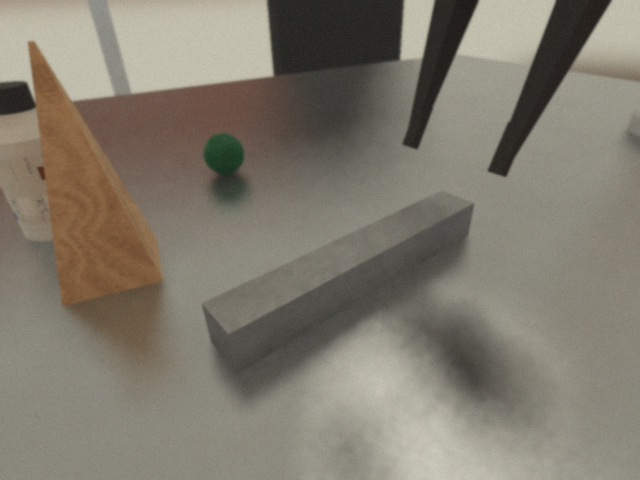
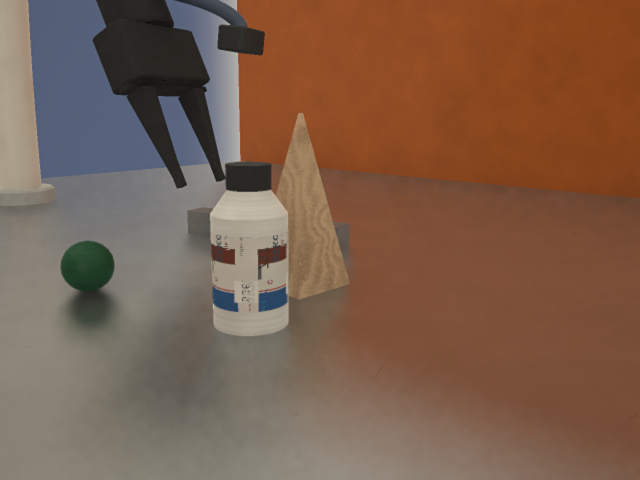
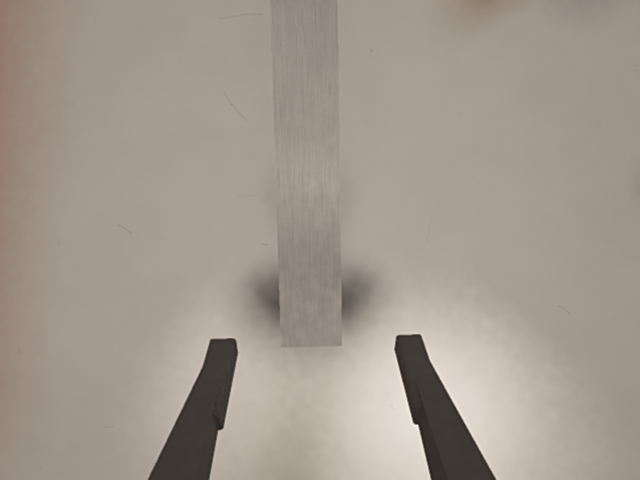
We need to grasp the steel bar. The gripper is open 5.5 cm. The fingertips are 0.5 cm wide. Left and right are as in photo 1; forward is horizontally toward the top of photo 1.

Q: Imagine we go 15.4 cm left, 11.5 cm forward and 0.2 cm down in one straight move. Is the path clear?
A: Yes.
